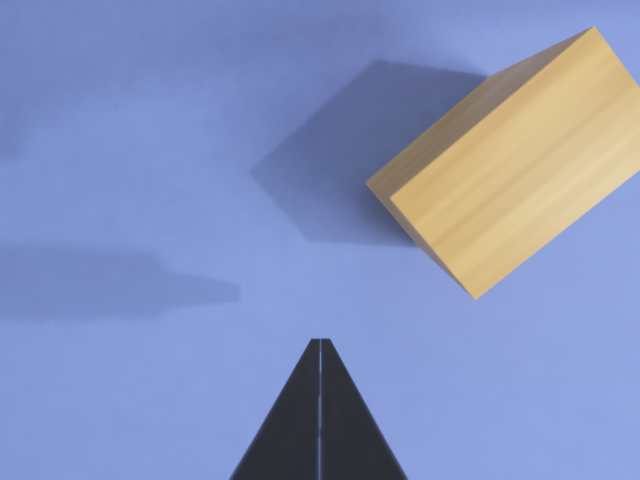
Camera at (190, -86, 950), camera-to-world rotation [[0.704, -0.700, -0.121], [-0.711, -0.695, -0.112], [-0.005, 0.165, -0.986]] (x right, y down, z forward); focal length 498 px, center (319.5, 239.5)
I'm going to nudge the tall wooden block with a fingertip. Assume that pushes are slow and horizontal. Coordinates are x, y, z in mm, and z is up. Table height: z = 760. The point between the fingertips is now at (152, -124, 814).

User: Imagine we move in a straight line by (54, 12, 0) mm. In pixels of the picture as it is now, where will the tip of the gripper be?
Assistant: (427, 185)

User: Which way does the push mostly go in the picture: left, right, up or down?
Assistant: up

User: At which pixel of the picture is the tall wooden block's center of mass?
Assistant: (483, 166)

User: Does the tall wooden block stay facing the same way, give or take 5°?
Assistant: No

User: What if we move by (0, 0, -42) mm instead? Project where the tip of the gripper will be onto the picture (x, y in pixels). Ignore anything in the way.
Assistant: (321, 305)

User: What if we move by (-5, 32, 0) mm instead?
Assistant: (226, 285)
